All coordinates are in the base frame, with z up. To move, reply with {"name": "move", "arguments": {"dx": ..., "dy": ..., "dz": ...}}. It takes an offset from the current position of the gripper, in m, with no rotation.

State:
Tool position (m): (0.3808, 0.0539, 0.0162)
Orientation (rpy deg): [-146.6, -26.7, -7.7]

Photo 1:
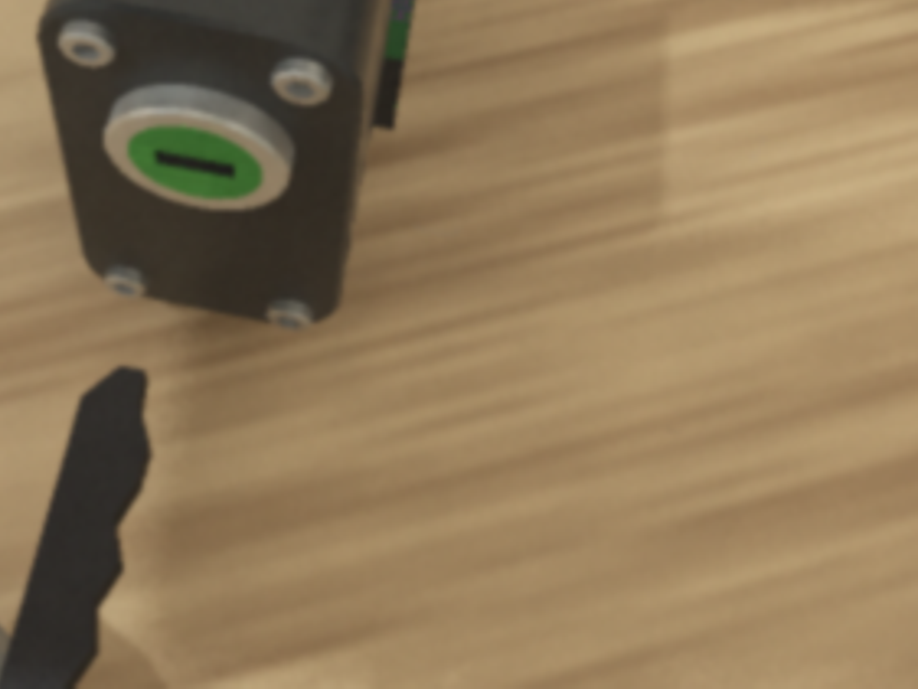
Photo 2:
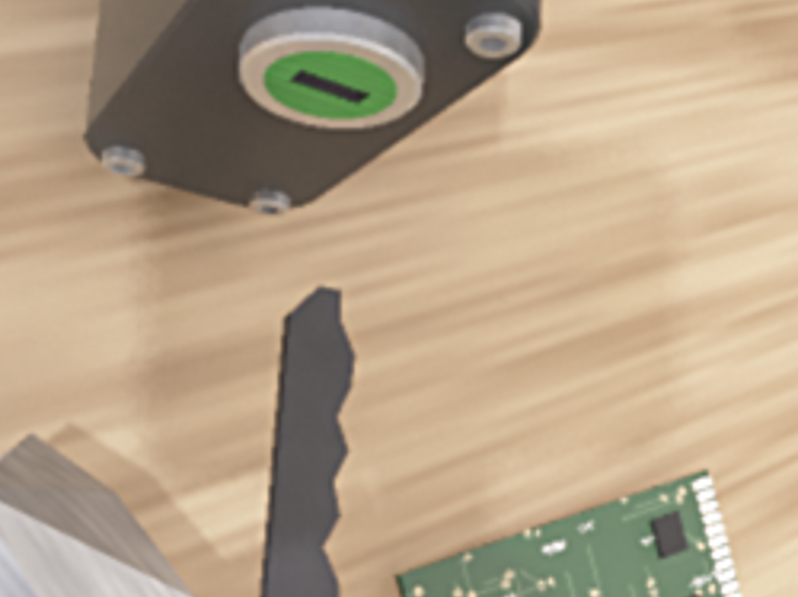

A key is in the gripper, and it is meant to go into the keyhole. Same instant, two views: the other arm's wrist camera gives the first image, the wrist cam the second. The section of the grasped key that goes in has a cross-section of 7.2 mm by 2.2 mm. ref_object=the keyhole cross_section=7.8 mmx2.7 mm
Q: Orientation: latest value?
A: [-146.6, -26.7, -7.7]
